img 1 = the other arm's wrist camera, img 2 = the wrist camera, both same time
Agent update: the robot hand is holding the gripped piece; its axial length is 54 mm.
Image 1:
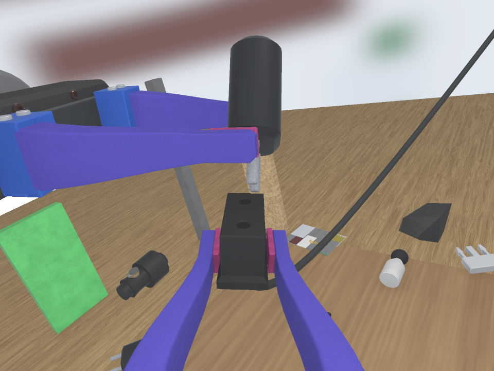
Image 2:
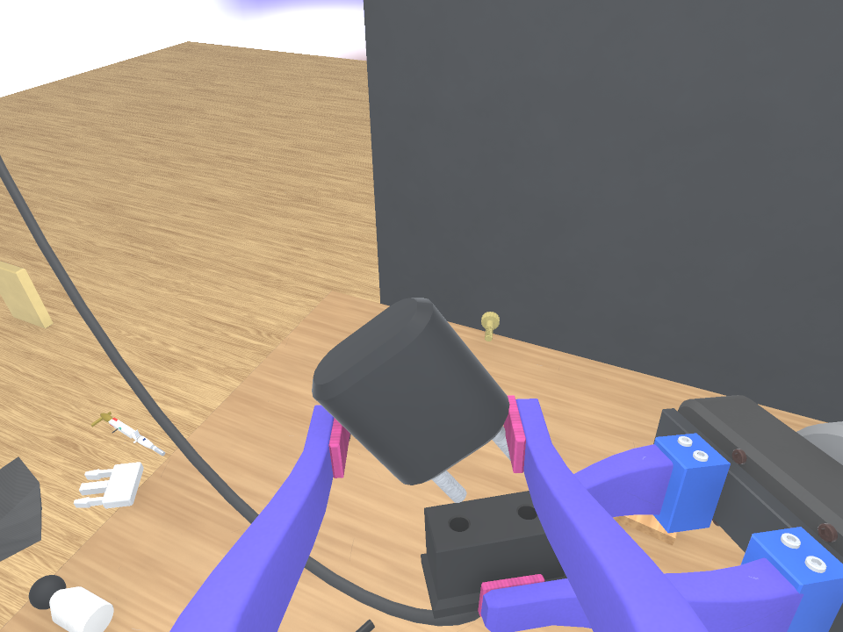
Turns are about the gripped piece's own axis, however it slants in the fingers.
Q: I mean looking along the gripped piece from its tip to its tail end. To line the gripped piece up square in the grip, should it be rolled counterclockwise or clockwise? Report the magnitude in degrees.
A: counterclockwise, 9°
